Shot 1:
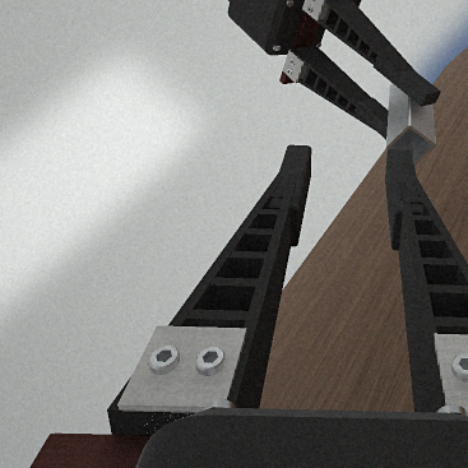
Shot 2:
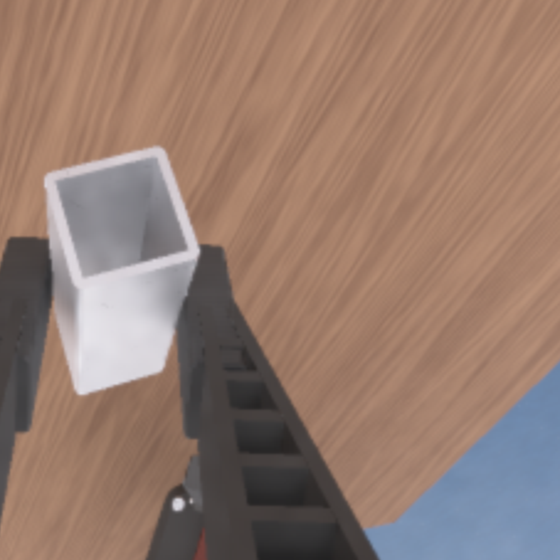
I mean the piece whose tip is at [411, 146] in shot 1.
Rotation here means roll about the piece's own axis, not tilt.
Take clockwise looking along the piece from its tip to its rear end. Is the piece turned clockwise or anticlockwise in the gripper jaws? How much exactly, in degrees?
Clockwise, 19 degrees
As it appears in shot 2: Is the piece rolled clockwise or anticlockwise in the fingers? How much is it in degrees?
Anticlockwise, 19 degrees
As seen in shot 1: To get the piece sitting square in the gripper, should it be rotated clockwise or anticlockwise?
Anticlockwise
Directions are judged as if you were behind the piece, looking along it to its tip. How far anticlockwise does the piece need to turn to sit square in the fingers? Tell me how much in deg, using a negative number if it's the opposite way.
-19
